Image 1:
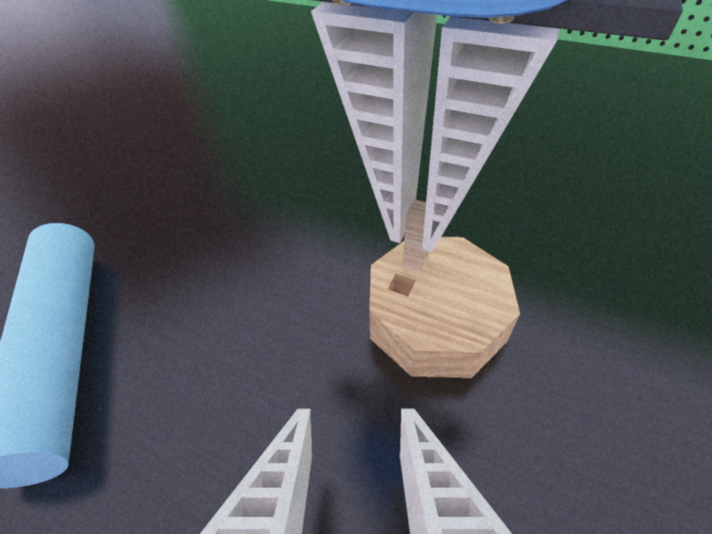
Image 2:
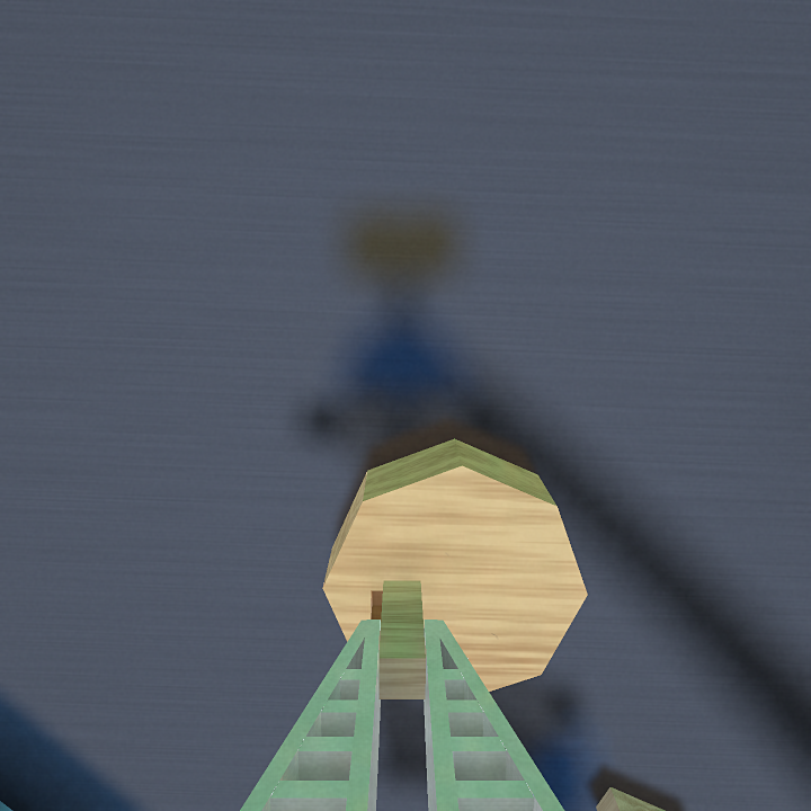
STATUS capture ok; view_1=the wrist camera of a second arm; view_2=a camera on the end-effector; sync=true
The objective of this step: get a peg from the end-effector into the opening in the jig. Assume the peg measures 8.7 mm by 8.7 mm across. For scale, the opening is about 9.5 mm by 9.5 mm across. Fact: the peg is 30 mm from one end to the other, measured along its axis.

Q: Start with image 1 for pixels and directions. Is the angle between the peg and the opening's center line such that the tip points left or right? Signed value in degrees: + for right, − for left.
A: -1
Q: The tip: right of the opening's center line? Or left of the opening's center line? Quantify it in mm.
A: right, 4.8 mm
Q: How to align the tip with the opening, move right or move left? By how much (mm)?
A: left, 4.8 mm
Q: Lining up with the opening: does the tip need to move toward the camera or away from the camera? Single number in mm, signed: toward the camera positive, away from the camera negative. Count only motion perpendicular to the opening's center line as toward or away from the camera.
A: 6.2
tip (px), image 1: (414, 264)
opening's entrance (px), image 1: (401, 284)
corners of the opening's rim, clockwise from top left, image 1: (395, 273), (416, 280), (408, 296), (387, 289)
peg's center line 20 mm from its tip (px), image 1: (419, 229)
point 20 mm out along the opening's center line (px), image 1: (404, 253)
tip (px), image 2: (402, 597)
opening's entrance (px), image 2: (389, 608)
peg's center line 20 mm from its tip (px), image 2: (402, 647)
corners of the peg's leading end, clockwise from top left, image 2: (383, 580), (420, 580), (420, 614), (383, 614)
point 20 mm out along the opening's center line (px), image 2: (388, 659)
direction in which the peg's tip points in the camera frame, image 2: [0.00, -0.21, 0.98]
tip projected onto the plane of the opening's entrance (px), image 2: (402, 582)
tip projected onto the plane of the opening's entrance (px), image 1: (413, 274)
